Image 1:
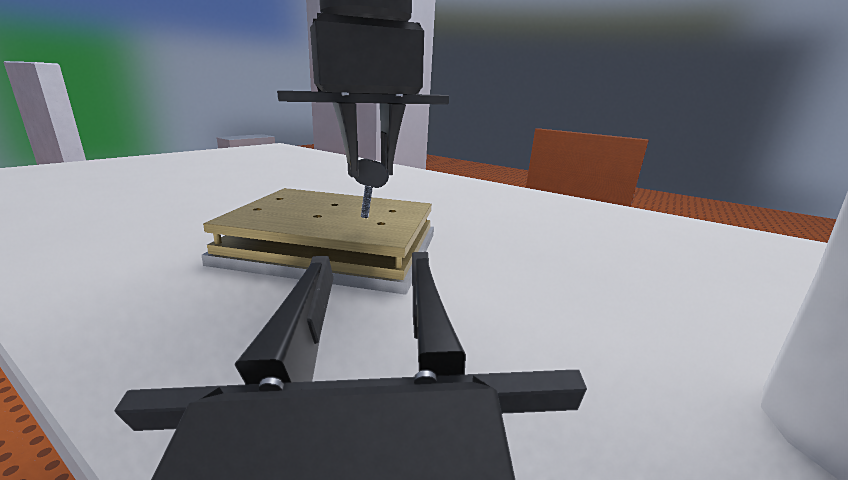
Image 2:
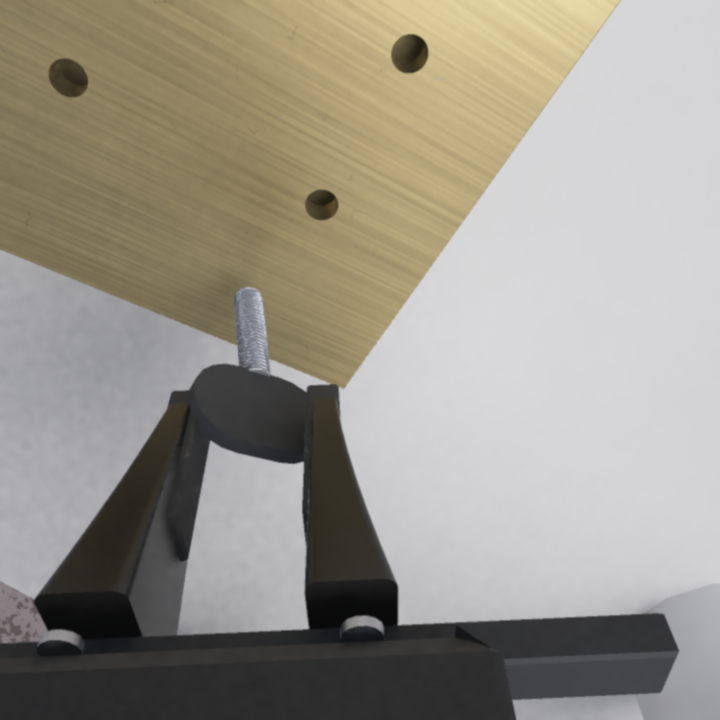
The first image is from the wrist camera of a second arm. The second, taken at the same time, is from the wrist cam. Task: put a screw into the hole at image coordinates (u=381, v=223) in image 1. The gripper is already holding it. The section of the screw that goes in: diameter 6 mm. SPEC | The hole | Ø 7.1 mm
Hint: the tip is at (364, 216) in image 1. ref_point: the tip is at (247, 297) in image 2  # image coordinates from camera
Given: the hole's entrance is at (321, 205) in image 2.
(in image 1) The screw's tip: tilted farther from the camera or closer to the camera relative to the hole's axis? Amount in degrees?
5° farther
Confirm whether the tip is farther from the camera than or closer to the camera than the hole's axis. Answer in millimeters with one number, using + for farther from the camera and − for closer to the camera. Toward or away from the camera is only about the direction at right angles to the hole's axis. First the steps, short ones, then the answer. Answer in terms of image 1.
Image 1: tip at (364, 216), hole at (381, 223)
Image 2: tip at (247, 297), hole at (321, 205)
Let g be the gap along the axis, d the offset away from image 1's camera, and s the offset to the right in image 1
s ≈ -12.5 mm
In image 1 it looks 4.7 mm out along the axis: 0.94 g + 0.33 d + 0.01 s = 4.7
In image 2 it looks 18.5 mm out along the axis: 0.42 g - 0.88 d + 0.21 s = 18.5
Solving: g = 11.6 mm, d = -18.5 mm
So: -18.5
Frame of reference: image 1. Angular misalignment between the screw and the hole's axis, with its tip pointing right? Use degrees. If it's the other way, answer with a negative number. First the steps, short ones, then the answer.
Tip at (364, 216)
30 mm back along its center line: (370, 177)
If it were straight, that would be at (364, 176)
The difference has a component of 5.7 px right
At about 1.45 px/mm, that's 5.7 / 1.45 = 3.9 mm
Its back end leans asin(3.9 / 30) = 7° that way, so its tip points left
So: -7
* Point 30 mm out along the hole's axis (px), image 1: (381, 186)
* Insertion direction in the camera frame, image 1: [-0.06, 0.93, 0.37]
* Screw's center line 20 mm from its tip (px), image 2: (254, 362)
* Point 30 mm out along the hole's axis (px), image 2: (324, 277)
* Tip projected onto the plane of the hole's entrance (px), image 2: (251, 269)
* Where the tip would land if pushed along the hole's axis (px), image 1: (364, 231)
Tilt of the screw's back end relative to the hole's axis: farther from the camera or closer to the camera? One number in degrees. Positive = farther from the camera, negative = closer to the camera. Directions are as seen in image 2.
6
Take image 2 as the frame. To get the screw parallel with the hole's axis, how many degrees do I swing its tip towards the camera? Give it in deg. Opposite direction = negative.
-6
